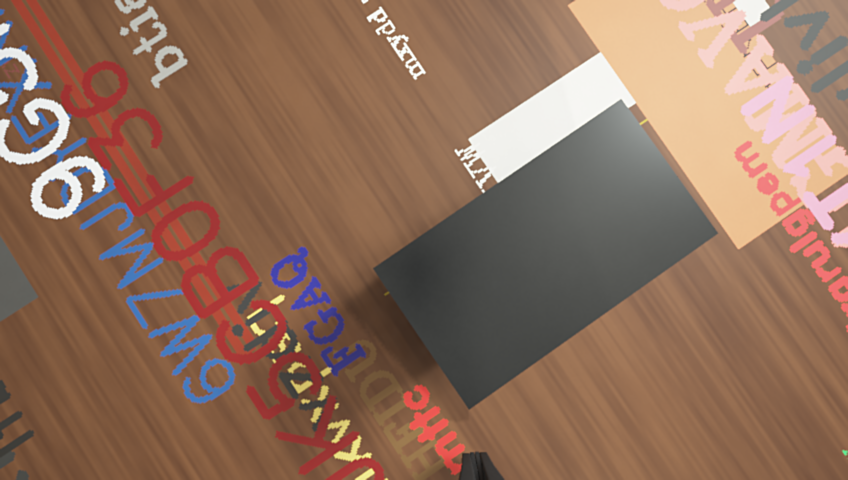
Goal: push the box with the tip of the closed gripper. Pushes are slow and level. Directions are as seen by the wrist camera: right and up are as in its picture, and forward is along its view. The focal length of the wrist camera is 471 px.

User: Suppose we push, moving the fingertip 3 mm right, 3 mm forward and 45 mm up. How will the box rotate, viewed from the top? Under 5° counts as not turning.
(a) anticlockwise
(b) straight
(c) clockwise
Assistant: c

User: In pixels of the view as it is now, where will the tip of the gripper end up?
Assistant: (481, 313)

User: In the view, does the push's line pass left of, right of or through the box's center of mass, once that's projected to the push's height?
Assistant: Left of it
